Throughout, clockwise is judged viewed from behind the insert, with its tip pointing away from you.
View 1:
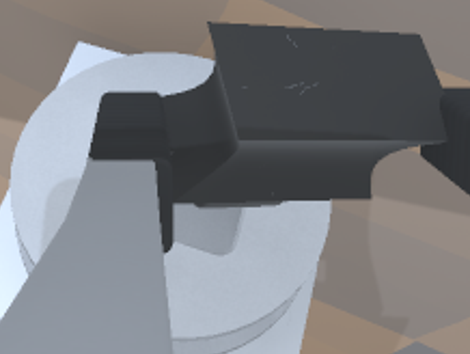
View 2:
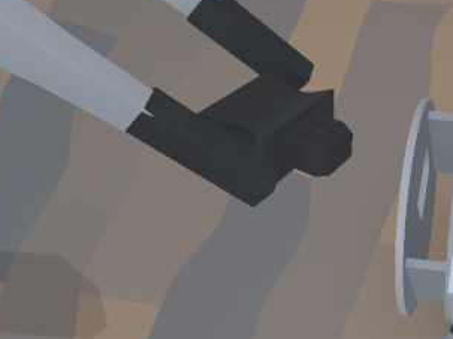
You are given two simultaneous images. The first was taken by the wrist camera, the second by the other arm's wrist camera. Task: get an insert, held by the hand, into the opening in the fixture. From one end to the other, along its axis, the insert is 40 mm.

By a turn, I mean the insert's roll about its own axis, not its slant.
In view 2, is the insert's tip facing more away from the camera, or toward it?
Toward

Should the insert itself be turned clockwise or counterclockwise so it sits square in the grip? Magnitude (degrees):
Clockwise, 10°

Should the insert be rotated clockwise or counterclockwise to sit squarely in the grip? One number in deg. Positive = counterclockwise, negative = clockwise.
-10
